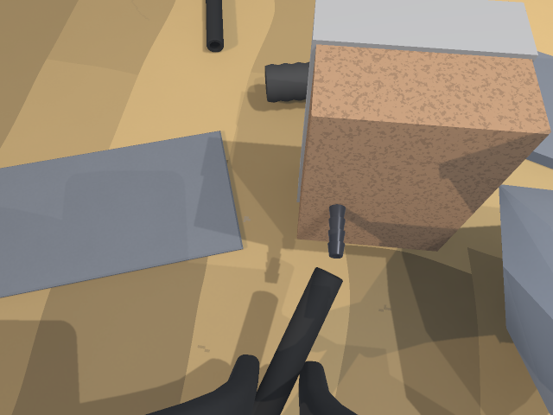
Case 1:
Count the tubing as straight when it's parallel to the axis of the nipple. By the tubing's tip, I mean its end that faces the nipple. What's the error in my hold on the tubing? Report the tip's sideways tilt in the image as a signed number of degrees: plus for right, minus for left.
23°
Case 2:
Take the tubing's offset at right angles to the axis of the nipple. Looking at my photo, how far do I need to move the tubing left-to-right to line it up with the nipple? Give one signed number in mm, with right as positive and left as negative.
+1.3 mm
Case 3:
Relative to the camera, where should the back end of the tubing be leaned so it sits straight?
Toward the camera
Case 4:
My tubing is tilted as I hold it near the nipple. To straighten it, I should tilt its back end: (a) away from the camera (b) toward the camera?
b
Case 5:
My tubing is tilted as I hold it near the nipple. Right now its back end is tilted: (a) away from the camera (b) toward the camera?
a
